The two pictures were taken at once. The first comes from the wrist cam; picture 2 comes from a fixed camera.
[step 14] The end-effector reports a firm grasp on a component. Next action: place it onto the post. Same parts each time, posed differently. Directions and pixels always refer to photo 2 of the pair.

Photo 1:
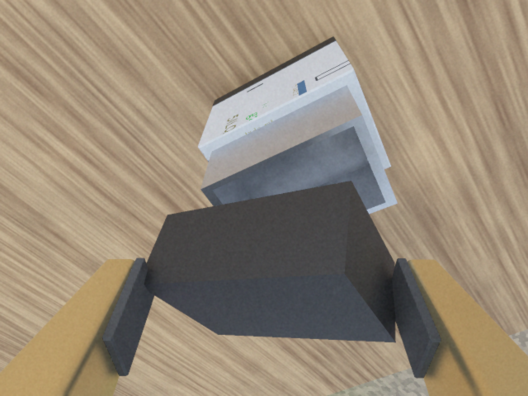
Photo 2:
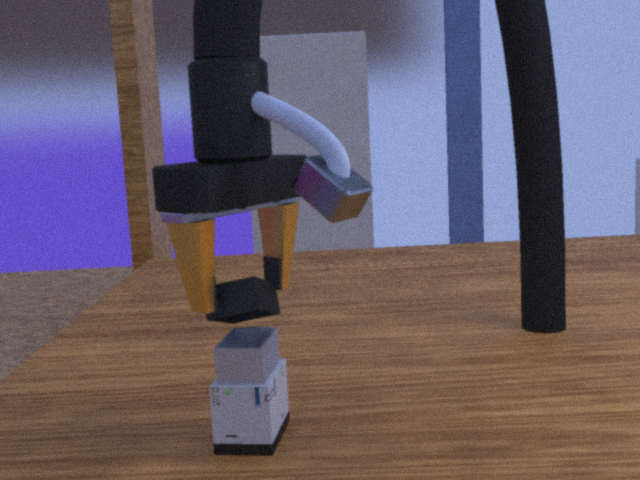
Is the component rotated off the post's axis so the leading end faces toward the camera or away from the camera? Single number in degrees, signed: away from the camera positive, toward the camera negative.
-20
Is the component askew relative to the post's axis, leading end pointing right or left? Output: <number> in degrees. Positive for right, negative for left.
6
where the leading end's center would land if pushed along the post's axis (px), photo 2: (246, 333)

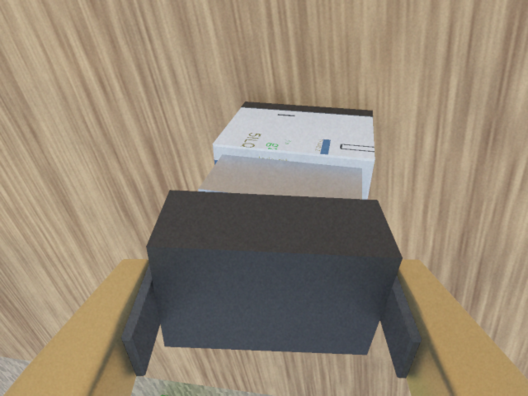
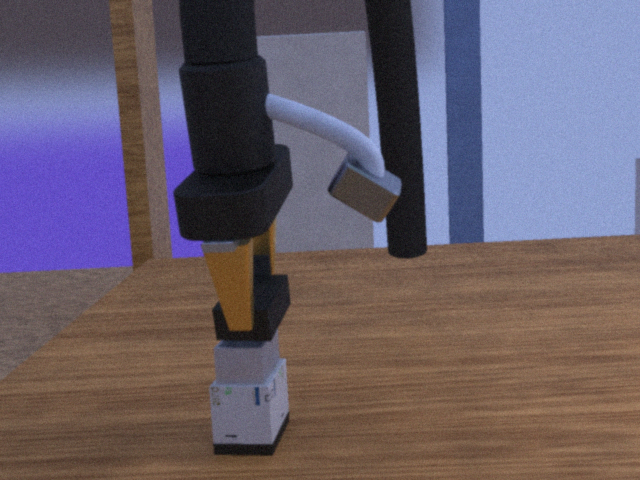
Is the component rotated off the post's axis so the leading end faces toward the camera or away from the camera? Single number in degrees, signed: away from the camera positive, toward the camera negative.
12
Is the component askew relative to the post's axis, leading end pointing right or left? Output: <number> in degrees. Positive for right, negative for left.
3
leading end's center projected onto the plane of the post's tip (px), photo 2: (256, 337)
